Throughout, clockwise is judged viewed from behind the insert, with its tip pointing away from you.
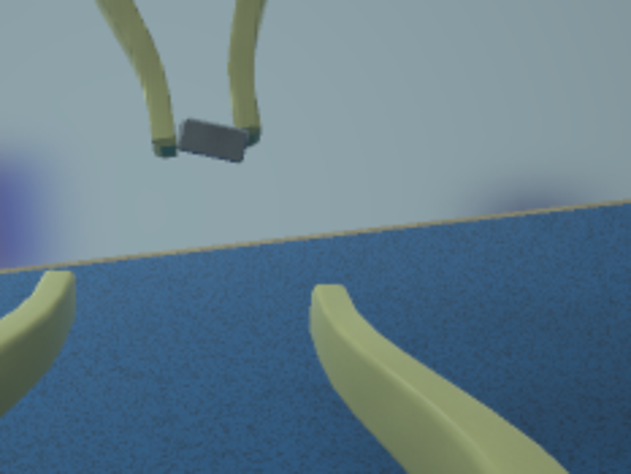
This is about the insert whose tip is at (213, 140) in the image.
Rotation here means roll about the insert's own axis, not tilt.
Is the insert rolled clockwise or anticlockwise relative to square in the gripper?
Anticlockwise
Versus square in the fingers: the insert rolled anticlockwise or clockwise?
Anticlockwise
